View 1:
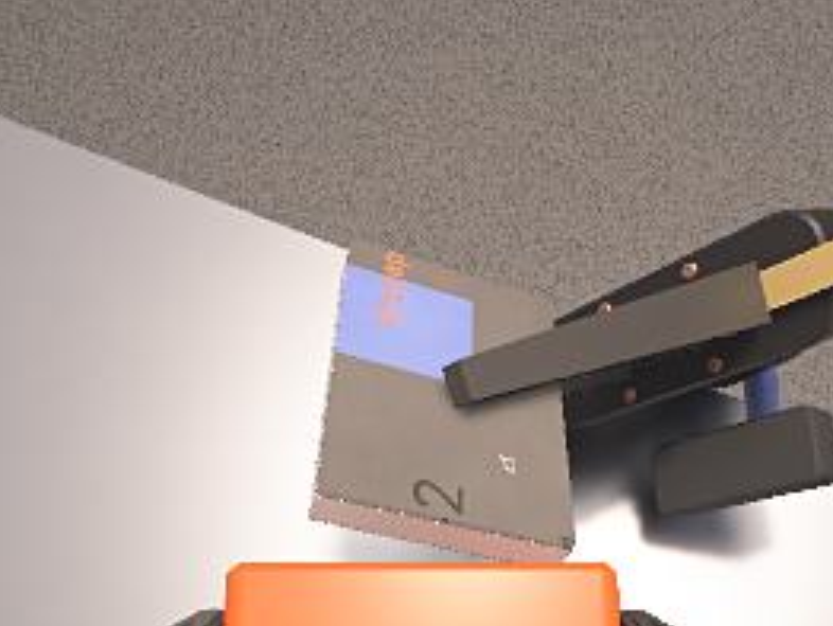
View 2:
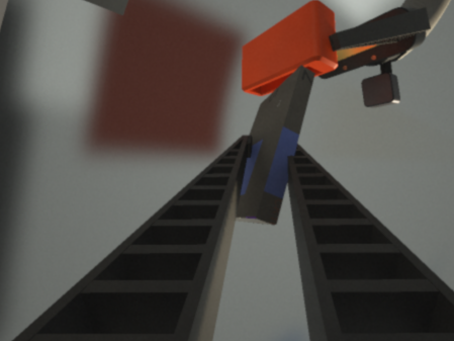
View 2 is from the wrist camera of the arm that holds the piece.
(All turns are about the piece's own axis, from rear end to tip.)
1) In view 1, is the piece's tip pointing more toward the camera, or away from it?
Toward
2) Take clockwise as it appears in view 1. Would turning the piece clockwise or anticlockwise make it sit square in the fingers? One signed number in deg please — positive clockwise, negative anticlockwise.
27
